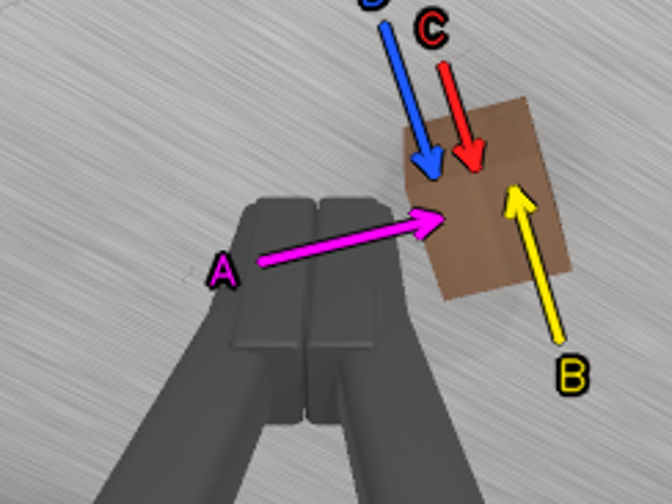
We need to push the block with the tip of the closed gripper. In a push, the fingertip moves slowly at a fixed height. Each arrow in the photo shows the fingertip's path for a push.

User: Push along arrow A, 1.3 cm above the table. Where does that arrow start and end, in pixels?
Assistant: From (261, 261) to (438, 218)

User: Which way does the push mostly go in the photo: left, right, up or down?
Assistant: right

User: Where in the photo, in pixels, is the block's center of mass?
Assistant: (485, 197)

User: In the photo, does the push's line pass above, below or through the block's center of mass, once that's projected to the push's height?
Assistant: Through it

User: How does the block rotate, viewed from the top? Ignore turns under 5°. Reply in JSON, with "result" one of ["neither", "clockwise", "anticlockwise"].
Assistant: {"result": "neither"}
